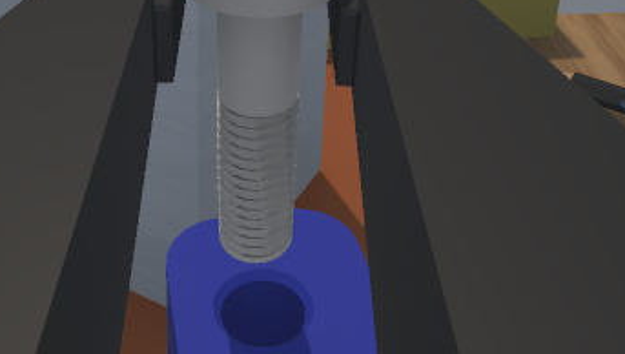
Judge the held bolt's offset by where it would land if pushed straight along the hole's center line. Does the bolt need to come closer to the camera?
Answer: Yes.
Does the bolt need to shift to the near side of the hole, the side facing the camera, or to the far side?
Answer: near
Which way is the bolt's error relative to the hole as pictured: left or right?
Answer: Left
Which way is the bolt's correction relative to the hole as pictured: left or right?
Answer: Right
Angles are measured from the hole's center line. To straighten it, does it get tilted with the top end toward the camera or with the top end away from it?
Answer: Top away
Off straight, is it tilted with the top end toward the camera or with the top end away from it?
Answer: Top toward
